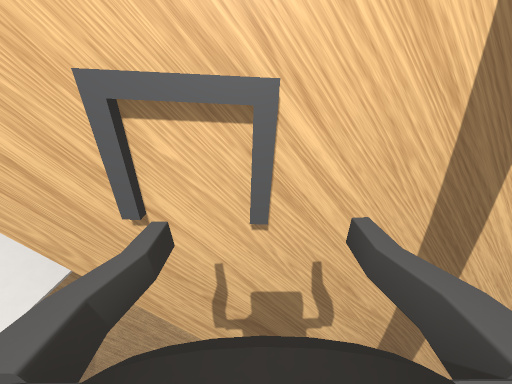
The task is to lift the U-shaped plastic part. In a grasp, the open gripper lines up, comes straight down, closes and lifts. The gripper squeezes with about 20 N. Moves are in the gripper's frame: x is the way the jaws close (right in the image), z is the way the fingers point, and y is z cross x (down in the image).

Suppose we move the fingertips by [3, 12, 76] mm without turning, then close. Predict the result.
It's held firmly, and lifts cleanly.

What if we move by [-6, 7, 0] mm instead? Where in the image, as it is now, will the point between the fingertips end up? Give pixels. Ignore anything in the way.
[249, 242]

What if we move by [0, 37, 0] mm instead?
[260, 277]

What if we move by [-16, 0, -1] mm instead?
[230, 234]

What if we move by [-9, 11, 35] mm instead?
[246, 215]

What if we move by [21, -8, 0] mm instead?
[296, 219]

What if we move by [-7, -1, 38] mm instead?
[249, 199]

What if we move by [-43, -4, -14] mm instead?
[174, 246]

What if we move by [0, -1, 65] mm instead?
[258, 184]
